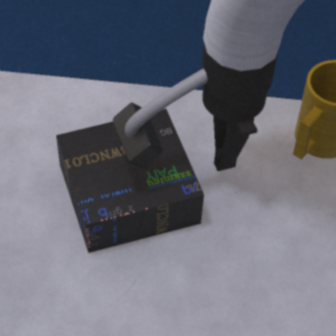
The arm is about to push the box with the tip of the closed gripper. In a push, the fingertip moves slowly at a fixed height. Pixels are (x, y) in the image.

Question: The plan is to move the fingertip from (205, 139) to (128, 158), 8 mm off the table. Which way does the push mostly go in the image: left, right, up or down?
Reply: left

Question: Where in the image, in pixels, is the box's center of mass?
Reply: (128, 179)

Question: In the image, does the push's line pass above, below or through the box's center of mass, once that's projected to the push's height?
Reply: Above it

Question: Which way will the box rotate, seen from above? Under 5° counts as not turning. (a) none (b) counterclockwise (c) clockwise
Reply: b
